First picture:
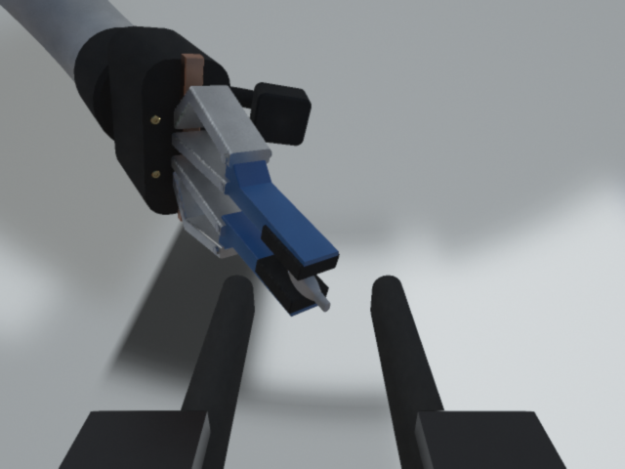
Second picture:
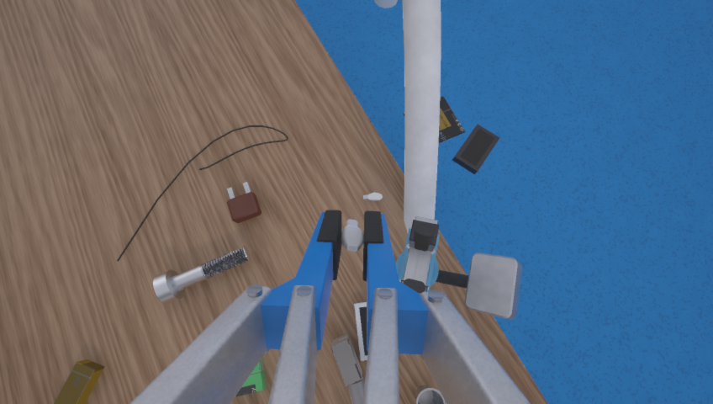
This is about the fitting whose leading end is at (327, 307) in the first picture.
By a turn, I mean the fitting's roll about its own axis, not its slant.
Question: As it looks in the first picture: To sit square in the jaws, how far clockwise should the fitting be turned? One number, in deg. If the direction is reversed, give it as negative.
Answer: 11
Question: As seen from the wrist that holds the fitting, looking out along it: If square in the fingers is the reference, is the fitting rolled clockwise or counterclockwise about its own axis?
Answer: Clockwise
